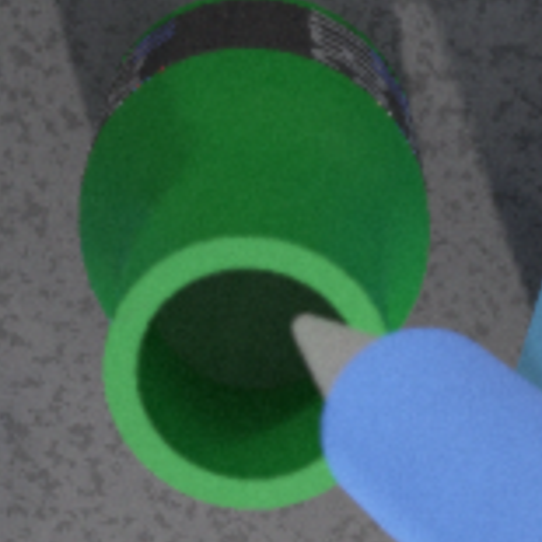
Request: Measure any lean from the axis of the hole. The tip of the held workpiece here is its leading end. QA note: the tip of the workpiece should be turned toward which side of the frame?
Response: Right
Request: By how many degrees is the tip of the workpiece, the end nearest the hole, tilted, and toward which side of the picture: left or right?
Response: 17° to the left
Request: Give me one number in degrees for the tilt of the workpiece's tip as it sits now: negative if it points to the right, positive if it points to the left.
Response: +17°
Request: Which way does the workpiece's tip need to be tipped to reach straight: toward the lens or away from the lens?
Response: Toward the lens, by 2°.
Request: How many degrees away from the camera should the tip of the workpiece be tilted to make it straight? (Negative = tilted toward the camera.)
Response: -2°
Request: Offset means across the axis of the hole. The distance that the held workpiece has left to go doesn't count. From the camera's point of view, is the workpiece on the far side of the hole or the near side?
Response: The near side
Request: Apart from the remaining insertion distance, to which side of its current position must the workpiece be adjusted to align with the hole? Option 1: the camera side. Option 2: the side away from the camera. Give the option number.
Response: 2
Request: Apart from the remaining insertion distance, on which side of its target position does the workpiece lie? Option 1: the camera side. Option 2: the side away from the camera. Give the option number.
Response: 1
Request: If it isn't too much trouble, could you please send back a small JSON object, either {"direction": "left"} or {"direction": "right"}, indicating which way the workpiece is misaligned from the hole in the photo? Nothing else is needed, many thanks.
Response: {"direction": "right"}
